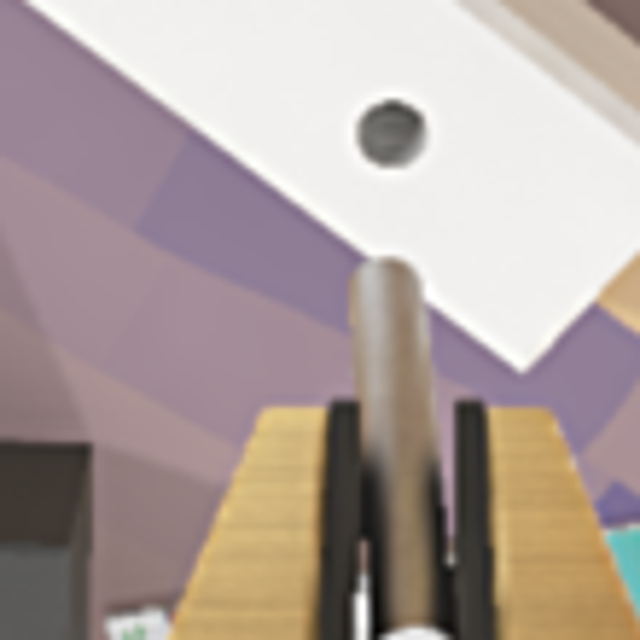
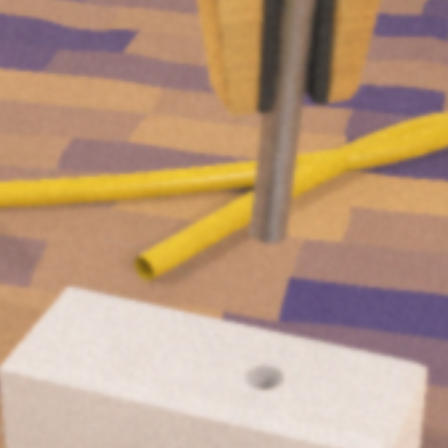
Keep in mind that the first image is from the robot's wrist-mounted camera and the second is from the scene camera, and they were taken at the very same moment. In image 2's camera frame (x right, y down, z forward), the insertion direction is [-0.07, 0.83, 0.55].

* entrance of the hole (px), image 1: (392, 134)
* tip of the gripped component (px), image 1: (386, 288)
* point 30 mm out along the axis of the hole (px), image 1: (390, 295)
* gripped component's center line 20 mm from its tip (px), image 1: (398, 441)
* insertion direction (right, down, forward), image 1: [0.00, -0.37, 0.93]
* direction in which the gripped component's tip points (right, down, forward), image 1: [-0.05, -0.45, 0.89]
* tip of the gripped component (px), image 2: (268, 232)
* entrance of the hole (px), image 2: (264, 377)
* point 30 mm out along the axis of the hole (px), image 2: (268, 212)
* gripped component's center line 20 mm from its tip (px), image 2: (281, 114)
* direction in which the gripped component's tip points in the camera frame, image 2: [-0.14, 0.79, 0.59]
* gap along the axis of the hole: 27.1 mm
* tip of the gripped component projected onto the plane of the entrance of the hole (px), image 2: (264, 381)
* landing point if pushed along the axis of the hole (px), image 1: (388, 144)
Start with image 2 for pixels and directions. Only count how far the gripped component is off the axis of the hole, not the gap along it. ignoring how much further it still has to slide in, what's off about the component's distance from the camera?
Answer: it's too close
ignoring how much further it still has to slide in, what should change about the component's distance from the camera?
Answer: make it farther
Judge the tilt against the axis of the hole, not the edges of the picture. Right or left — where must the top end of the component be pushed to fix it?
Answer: It must be pushed to the left.
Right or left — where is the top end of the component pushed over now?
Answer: It is pushed over to the right.
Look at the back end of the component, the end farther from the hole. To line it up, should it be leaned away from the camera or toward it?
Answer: Away
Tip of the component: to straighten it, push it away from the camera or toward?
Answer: Toward
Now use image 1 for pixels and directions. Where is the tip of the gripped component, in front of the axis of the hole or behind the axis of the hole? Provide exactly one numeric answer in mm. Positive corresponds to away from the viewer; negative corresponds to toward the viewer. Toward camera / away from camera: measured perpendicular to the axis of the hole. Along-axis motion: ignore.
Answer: 0.9
